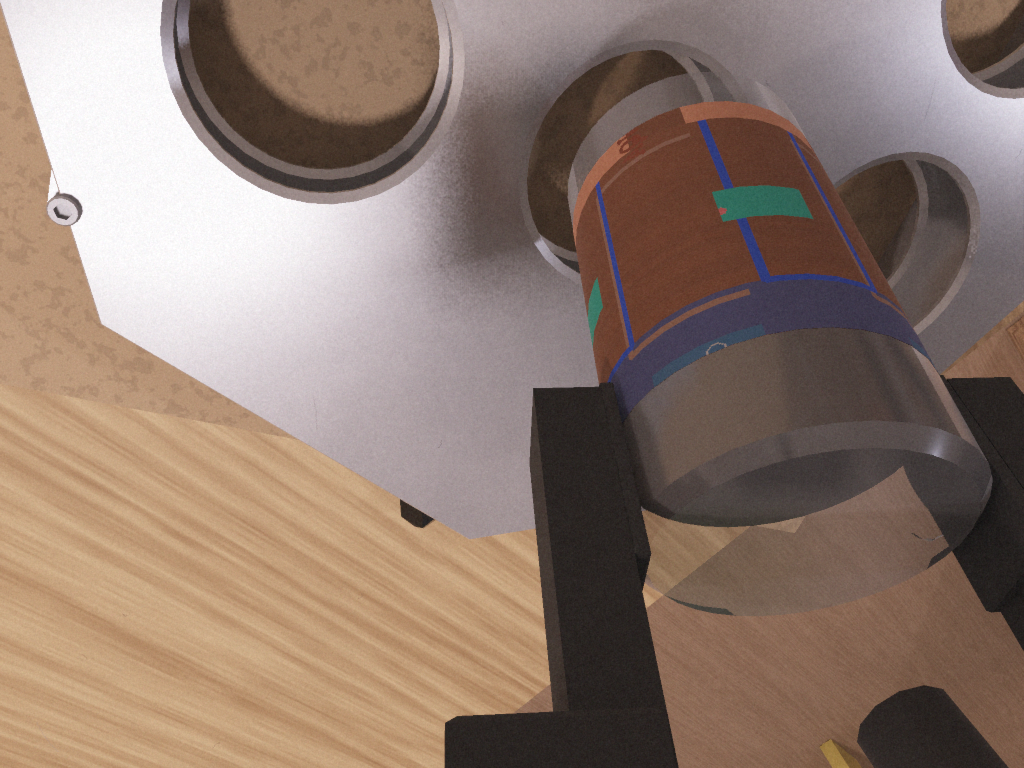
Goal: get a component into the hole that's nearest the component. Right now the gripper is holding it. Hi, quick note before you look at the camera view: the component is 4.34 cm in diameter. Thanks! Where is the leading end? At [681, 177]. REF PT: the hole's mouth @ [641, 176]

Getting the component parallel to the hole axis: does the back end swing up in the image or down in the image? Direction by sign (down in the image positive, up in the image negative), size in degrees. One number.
-19.0

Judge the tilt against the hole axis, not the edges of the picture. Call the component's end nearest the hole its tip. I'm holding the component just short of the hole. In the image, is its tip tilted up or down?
Up

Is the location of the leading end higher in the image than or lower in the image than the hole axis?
Higher

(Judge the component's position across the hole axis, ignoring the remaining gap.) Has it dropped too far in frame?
No

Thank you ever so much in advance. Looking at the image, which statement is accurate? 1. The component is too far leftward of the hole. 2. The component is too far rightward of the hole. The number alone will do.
1

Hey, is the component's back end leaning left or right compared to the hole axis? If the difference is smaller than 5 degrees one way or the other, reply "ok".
Left

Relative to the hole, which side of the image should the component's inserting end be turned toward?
Left
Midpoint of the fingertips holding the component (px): [760, 415]
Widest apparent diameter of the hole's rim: 244 px
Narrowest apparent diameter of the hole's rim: 209 px
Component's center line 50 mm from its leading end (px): [749, 374]
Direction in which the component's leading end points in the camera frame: [-0.05, -0.75, 0.66]
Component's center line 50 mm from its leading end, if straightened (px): [831, 273]
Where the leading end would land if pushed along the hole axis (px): [635, 147]
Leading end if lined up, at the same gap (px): [687, 209]
